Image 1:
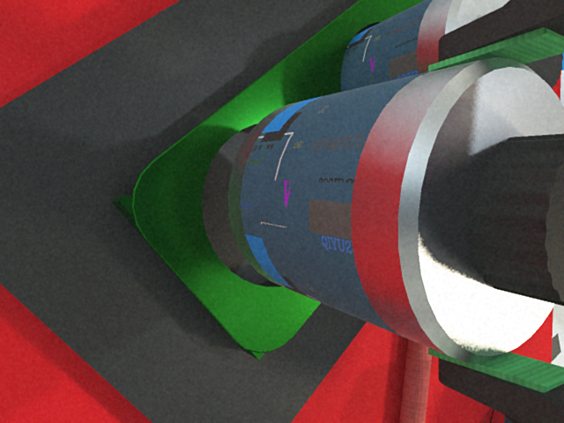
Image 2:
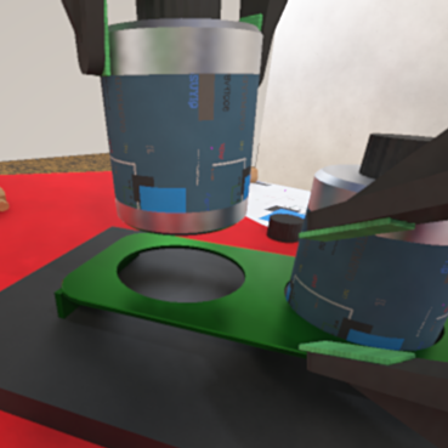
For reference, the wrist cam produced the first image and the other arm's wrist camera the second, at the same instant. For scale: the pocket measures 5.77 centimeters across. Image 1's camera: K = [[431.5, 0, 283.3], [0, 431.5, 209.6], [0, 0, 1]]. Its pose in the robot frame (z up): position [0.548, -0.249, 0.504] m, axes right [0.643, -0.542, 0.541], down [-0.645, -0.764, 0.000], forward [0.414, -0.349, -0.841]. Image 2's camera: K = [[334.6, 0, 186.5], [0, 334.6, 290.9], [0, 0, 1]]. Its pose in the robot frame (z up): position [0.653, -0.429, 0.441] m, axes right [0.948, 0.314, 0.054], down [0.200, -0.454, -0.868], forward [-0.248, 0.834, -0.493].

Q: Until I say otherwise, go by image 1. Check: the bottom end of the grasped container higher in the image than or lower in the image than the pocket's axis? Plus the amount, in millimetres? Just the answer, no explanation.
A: 2.2 mm higher
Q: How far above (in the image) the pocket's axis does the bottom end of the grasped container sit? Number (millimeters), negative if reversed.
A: 2.2
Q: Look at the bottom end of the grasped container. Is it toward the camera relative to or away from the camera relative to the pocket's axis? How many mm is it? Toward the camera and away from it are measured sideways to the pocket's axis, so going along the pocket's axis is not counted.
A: 4.7 mm toward
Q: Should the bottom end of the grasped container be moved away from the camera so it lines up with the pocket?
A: Yes
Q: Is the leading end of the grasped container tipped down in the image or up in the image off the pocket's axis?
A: Up
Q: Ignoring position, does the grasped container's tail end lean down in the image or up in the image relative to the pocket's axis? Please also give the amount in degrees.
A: 4° down
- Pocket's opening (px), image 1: [279, 204]
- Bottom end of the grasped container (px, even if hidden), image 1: [308, 196]
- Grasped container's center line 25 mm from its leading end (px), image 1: [367, 201]
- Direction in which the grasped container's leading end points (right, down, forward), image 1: [-0.54, -0.08, 0.84]
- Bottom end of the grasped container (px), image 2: [182, 212]
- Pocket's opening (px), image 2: [181, 268]
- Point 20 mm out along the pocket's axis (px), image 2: [183, 226]
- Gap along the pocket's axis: 24.0 mm
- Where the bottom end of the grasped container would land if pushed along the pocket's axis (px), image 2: [179, 263]
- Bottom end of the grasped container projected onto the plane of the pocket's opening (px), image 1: [267, 198]
